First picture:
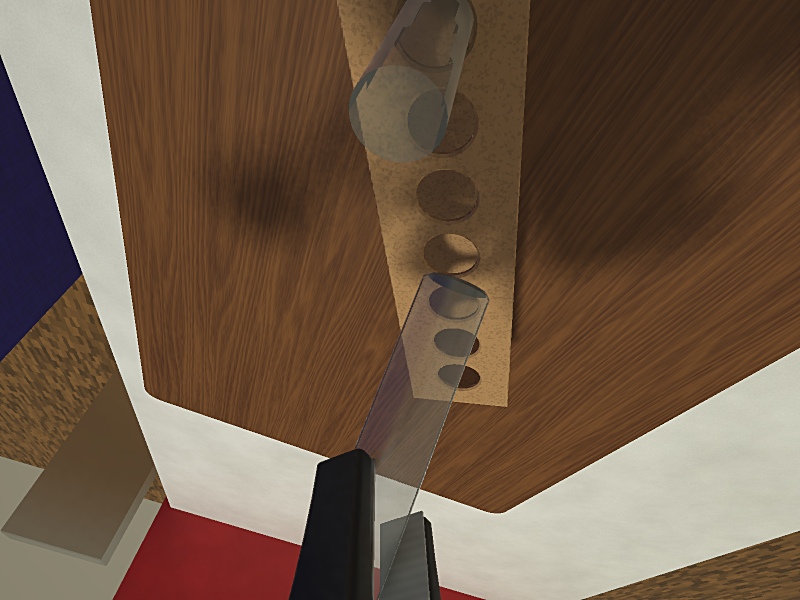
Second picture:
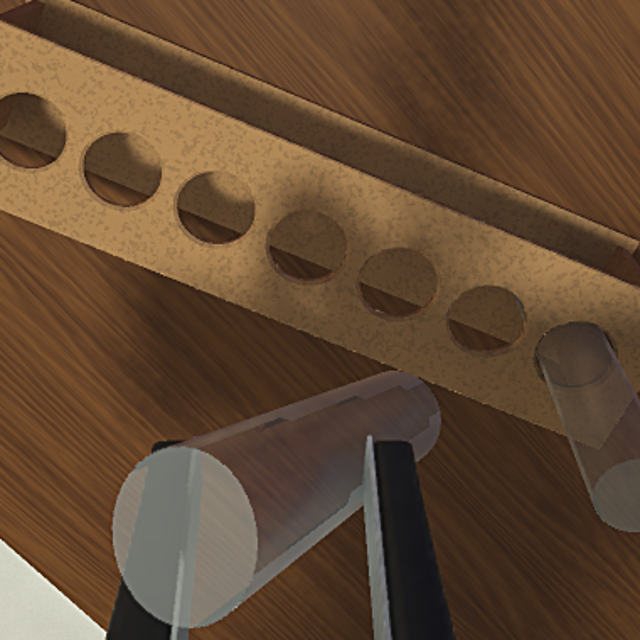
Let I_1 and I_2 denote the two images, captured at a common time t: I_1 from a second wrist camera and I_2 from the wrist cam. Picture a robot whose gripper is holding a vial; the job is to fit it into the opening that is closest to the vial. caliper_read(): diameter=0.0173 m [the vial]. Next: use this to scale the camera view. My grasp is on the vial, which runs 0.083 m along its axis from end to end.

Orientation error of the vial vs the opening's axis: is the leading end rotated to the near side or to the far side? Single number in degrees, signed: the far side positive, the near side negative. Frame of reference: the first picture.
-33
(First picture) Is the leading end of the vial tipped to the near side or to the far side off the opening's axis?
near side
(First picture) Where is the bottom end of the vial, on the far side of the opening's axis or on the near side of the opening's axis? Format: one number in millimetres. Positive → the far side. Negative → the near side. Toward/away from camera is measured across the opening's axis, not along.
-2.5
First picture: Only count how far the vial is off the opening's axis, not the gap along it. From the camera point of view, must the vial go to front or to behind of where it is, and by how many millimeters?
To behind, 2.5 mm
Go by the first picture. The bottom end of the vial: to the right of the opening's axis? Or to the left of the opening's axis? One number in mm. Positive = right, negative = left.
7.2
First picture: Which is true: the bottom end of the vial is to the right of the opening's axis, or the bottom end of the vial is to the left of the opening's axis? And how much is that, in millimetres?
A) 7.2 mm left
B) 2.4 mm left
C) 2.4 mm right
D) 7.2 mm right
D
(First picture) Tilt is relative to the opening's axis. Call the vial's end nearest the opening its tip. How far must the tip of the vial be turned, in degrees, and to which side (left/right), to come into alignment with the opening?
11 degrees, left
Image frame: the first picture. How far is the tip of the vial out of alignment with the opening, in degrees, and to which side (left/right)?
11 degrees, right
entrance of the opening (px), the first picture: (445, 198)
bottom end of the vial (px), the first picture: (457, 285)
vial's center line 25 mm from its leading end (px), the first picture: (420, 381)
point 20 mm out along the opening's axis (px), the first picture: (437, 239)
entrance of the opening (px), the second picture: (398, 284)
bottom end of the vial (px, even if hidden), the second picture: (398, 415)
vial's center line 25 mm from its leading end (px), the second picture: (358, 437)
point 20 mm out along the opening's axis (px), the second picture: (404, 330)
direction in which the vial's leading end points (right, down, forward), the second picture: [0.38, 0.18, 0.91]
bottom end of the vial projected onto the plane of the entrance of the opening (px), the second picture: (389, 311)
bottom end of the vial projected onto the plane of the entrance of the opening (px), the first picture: (470, 195)
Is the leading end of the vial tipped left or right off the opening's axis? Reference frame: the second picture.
right
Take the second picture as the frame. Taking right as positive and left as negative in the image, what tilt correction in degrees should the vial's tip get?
-16°
